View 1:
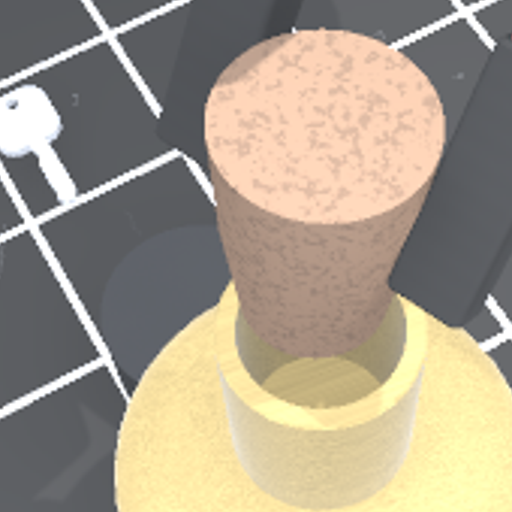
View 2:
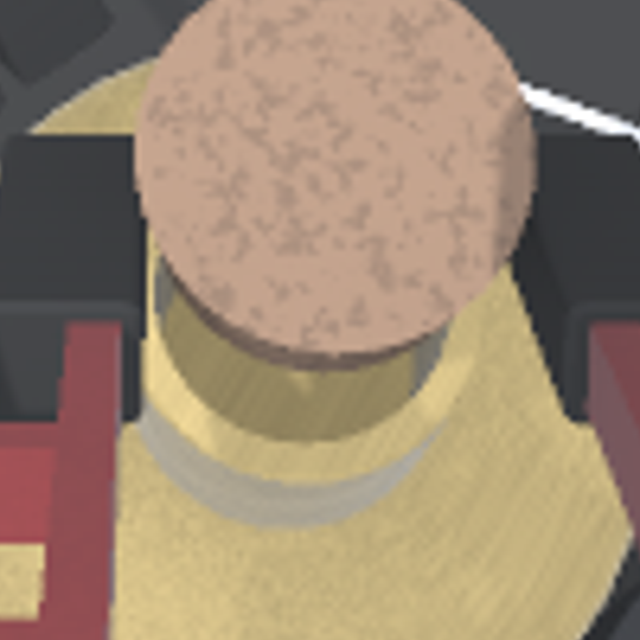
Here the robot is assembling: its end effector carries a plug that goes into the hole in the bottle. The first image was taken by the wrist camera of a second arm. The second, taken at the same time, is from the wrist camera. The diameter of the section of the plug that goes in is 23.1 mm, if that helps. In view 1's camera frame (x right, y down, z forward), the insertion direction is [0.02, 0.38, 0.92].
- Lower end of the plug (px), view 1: [313, 291]
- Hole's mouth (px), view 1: [320, 329]
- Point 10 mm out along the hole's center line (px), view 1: [320, 293]
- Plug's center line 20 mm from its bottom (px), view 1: [319, 196]
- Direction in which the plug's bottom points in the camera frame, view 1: [-0.02, 0.41, 0.91]
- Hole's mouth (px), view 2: [303, 291]
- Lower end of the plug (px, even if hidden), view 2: [311, 240]
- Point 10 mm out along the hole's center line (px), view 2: [309, 264]
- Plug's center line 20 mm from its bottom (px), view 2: [324, 190]
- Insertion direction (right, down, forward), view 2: [0.01, 0.37, 0.93]
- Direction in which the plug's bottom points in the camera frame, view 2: [0.02, 0.31, 0.95]
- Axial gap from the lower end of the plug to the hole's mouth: 12.4 mm
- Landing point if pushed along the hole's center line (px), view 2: [303, 275]
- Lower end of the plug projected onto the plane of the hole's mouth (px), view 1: [314, 335]
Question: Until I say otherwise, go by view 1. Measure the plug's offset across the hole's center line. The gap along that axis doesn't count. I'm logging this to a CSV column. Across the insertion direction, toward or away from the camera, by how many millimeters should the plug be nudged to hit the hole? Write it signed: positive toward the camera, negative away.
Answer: -1.0
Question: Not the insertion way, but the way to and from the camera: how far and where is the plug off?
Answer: 1.0 mm too close to the camera
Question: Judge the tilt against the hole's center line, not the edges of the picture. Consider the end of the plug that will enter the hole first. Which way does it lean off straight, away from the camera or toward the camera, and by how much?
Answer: Toward the camera, 2.0°
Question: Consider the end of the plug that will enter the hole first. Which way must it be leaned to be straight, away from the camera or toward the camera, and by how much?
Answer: Away from the camera, 2.0°
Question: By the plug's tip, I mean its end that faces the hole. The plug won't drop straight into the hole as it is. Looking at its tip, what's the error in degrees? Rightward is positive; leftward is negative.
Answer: -2.6°
